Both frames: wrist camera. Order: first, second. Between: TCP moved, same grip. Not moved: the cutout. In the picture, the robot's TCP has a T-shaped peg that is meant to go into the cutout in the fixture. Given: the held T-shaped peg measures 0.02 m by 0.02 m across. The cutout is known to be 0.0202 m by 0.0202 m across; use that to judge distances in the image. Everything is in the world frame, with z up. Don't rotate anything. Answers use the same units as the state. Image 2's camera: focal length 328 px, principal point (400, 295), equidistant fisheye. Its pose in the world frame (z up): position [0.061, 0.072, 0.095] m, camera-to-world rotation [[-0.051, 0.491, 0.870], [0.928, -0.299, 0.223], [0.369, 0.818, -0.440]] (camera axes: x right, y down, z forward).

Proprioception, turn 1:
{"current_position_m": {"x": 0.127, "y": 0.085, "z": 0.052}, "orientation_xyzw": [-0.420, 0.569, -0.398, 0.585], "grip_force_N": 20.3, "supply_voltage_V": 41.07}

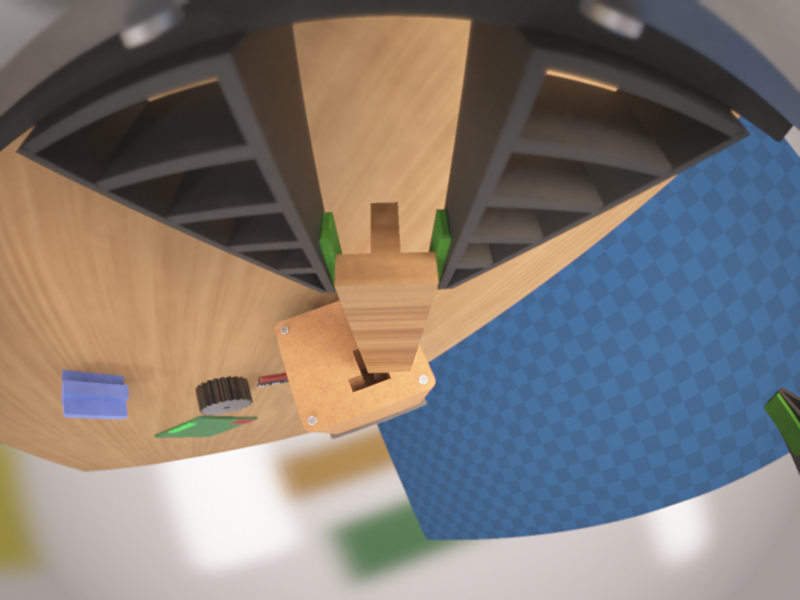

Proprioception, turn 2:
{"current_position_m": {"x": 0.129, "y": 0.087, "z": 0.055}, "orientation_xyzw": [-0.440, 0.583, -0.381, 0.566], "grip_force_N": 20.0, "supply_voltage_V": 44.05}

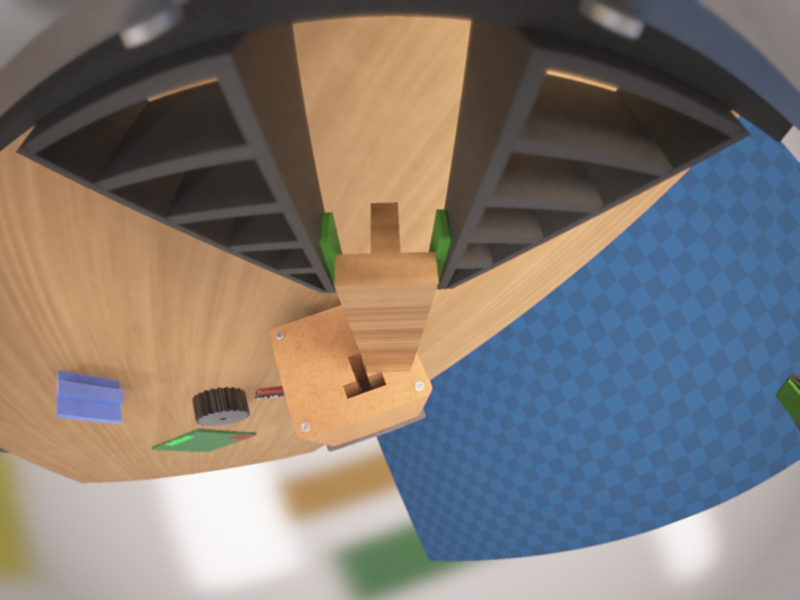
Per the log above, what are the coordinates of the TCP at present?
{"x": 0.129, "y": 0.087, "z": 0.055}
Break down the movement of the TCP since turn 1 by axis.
{"x": 0.002, "y": 0.002, "z": 0.003}
